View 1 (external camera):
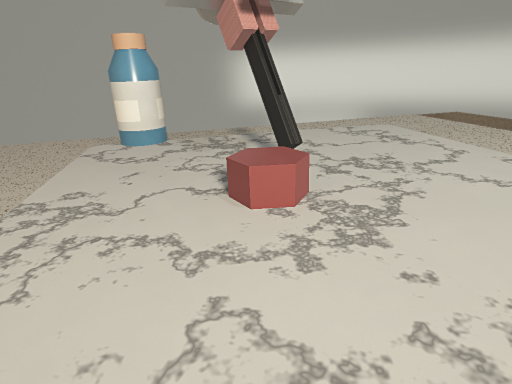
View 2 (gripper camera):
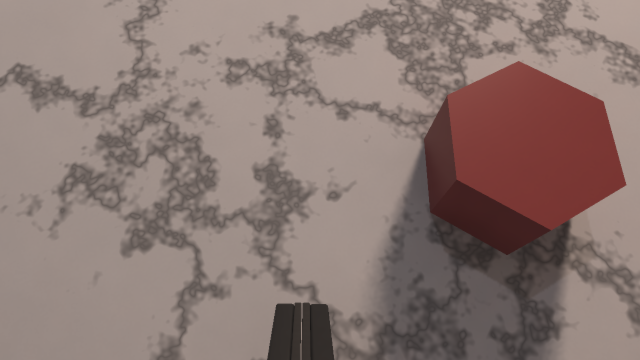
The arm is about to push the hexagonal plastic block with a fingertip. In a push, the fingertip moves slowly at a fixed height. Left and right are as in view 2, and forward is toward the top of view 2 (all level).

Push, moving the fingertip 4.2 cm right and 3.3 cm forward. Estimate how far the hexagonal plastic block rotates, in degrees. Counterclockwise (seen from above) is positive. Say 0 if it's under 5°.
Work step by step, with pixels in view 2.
The push goes from (301, 335) to (469, 196).
In view 2, it goes mostly right.
The center of mass is at (512, 159).
The push's line passes through the center of mass.
Pushing right, through the center of mass, slides it with almost no turn.
Answer: 0

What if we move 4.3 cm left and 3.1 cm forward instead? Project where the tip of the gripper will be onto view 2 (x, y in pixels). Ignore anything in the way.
(125, 201)
